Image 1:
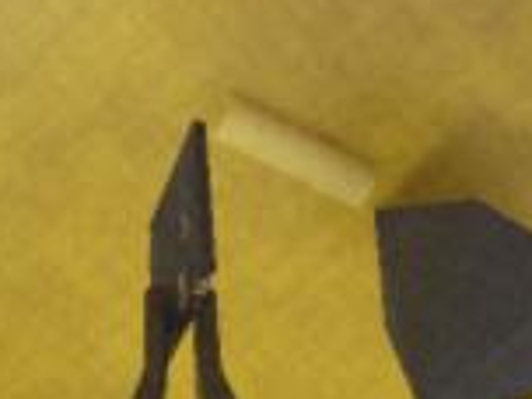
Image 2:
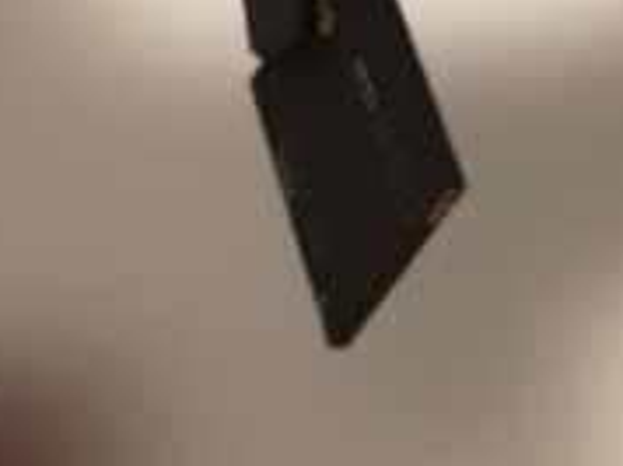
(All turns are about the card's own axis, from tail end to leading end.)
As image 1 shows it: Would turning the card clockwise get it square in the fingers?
No
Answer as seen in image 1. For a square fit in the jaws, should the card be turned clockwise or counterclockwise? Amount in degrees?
Counterclockwise, 15°
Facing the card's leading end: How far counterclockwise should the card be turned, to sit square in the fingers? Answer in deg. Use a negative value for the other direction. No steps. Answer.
-15
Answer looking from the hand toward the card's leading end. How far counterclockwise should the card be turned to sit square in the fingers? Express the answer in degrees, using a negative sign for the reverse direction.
15
